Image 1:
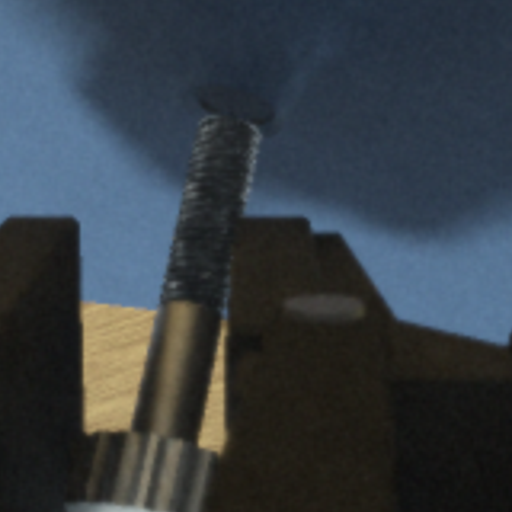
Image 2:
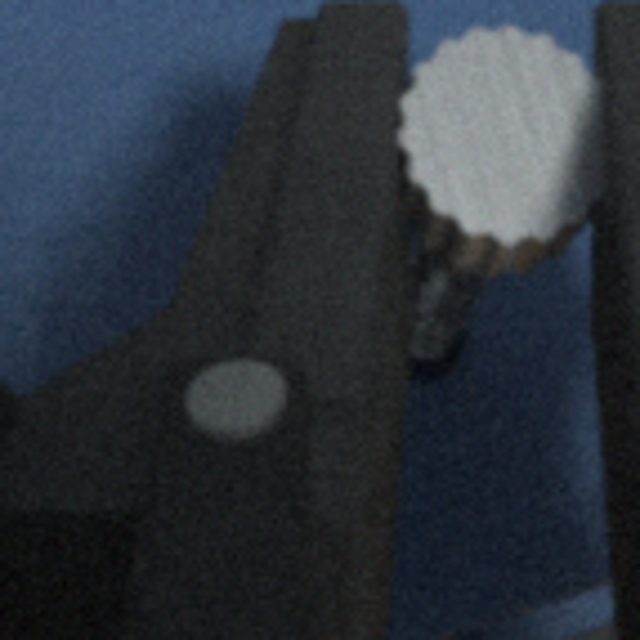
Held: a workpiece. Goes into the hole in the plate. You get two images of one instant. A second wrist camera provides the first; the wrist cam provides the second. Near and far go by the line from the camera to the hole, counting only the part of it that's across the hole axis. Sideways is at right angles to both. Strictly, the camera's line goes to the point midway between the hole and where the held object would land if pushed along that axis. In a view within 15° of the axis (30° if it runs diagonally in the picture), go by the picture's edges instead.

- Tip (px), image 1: [229, 128]
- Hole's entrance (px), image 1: [233, 112]
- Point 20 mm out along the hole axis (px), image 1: [176, 314]
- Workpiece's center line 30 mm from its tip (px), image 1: [162, 444]
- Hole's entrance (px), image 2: [422, 330]
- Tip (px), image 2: [426, 319]
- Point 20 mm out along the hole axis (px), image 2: [479, 232]
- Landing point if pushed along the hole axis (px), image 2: [422, 326]
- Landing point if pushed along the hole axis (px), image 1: [233, 114]
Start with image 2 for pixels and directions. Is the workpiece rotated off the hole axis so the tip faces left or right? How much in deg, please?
Right, 2.1°
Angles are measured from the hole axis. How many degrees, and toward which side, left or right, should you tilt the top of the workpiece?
2.1 degrees, right
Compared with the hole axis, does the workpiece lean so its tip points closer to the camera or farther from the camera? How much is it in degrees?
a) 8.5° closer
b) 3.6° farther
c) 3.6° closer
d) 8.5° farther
b
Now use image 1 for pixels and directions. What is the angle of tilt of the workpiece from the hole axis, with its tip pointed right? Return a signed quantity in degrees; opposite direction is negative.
-3.3
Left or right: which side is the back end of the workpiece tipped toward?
Right
